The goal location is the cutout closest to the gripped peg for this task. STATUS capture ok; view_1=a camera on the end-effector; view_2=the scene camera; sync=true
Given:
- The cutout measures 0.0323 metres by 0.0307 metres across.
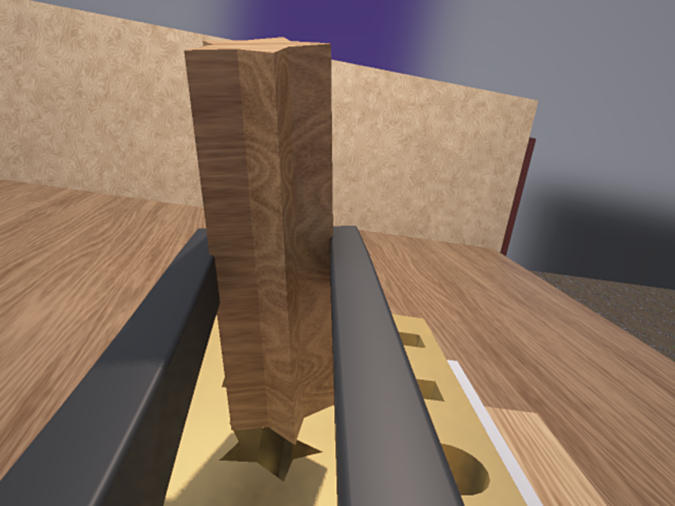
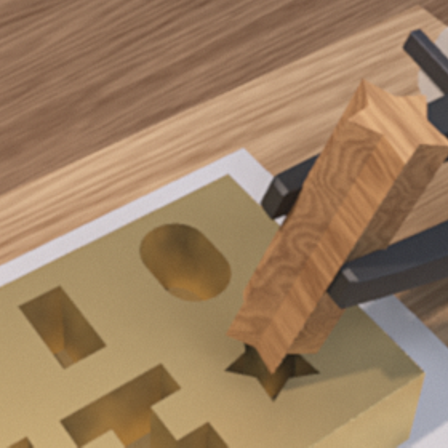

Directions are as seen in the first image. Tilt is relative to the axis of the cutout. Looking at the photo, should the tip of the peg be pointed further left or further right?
It should be pointed further left.
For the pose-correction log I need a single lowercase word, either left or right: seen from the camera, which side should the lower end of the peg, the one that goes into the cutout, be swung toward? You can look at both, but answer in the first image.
left
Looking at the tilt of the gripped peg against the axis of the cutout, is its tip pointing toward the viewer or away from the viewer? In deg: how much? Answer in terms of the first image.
13° away
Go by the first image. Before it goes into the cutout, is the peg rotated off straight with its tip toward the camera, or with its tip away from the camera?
It's rotated with its tip away from the camera.
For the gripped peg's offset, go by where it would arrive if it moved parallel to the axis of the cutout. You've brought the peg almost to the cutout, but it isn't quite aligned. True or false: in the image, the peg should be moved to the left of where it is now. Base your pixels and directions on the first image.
True
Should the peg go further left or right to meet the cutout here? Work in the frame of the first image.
left
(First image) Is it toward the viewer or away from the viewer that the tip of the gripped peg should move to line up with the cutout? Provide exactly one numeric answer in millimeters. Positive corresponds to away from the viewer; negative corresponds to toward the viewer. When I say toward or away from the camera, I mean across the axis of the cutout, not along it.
-0.5
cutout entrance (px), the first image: (269, 445)
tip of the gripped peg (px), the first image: (280, 405)
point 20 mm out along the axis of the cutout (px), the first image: (278, 387)
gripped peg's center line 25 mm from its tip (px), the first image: (275, 337)
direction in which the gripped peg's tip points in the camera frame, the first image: [0.01, 0.89, 0.45]
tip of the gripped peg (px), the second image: (270, 331)
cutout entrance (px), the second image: (271, 359)
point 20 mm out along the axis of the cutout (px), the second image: (276, 321)
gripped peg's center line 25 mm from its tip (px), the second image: (298, 286)
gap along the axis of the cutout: 13.6 mm
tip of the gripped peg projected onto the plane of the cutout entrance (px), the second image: (268, 356)
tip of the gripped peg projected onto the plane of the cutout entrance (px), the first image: (273, 445)
